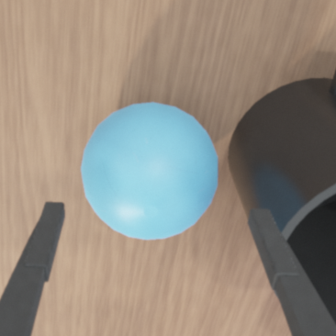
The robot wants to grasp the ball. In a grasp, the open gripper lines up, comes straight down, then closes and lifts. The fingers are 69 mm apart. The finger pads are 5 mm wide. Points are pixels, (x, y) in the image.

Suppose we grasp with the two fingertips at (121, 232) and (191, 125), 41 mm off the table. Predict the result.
It's held firmly, and lifts cleanly.
